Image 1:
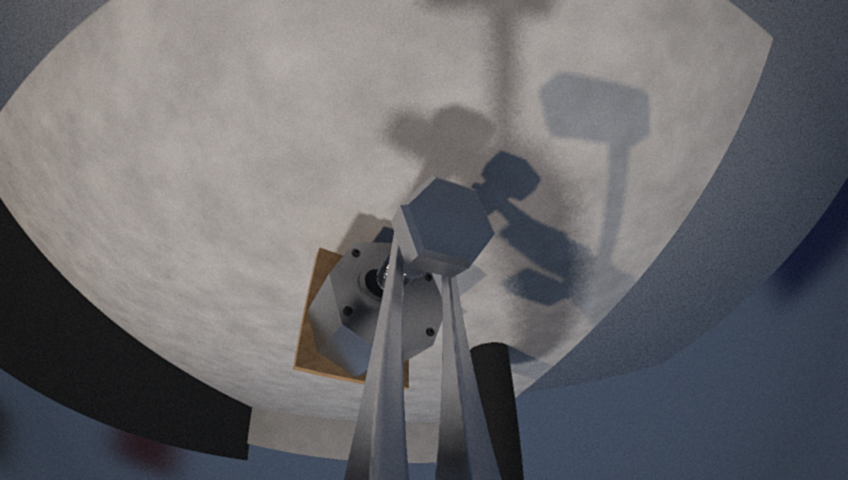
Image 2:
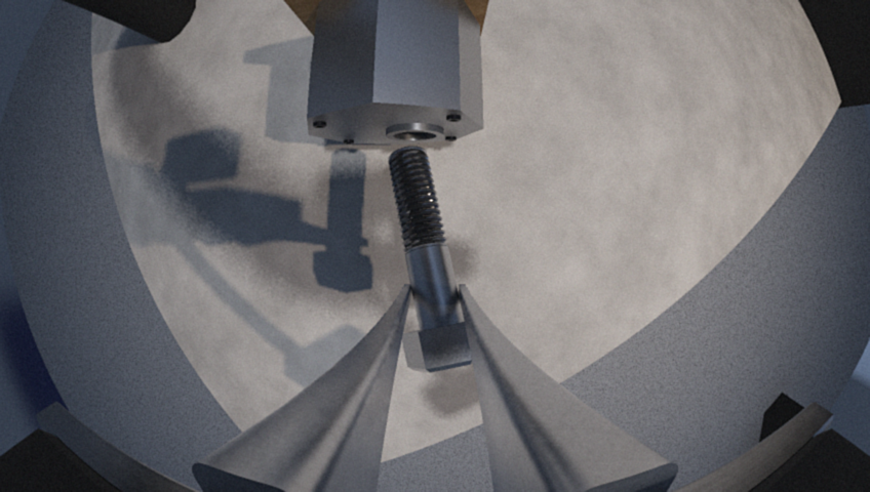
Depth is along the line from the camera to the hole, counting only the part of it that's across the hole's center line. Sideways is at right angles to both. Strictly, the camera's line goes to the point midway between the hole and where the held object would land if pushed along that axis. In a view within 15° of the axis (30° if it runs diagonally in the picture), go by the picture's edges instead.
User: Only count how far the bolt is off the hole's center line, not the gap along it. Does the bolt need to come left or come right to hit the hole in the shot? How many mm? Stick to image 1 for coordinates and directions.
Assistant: Left, 3 mm
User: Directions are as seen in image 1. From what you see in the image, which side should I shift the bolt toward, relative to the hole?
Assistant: The left
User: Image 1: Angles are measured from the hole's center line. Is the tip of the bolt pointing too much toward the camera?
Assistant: No
